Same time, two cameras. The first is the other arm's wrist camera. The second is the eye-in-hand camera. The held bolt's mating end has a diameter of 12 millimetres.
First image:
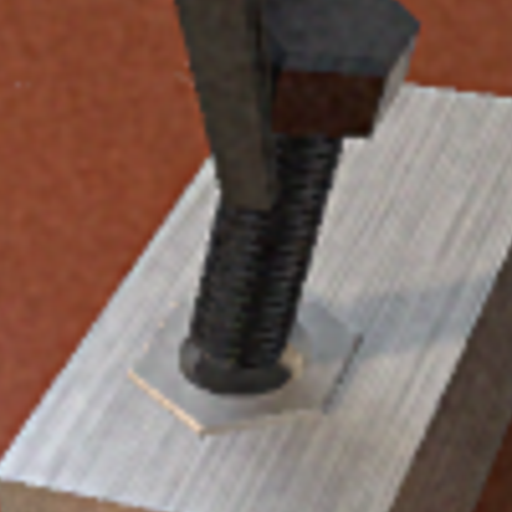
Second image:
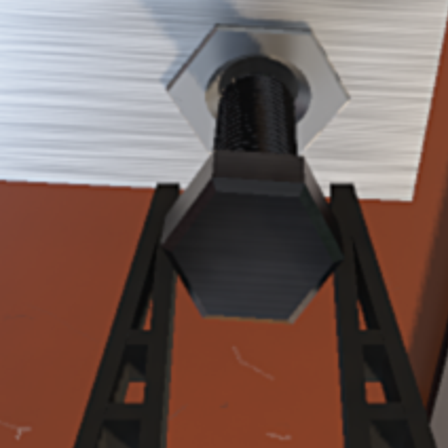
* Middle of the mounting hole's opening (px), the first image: [245, 352]
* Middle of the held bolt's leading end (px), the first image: [238, 338]
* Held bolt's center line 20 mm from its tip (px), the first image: [270, 209]
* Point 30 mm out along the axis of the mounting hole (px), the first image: [218, 137]
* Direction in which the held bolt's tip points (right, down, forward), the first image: [-0.21, 0.66, 0.72]
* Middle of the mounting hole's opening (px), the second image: [258, 96]
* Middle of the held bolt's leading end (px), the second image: [256, 107]
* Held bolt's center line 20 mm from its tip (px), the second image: [254, 162]
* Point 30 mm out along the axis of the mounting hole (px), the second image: [258, 235]
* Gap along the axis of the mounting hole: 1.7 mm
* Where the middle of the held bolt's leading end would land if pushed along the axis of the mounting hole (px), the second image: [256, 101]
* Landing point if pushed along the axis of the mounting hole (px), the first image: [239, 349]

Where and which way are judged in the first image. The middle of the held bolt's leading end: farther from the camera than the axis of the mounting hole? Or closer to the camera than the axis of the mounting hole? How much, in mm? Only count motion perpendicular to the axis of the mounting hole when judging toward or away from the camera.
0.6 mm farther

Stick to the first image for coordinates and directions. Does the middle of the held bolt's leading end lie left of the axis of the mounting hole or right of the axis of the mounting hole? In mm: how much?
0.7 mm left

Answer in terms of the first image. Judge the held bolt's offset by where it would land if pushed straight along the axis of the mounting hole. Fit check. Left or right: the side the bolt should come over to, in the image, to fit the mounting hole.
Right

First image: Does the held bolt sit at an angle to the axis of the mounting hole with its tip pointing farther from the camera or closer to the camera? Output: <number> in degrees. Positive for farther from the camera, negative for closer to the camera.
6

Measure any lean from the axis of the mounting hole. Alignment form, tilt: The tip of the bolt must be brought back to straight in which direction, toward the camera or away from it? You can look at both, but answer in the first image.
The tip must be brought back 6° toward the camera.

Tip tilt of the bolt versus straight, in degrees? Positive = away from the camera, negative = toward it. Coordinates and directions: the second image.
+16°

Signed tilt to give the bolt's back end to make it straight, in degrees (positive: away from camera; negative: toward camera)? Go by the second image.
+16°
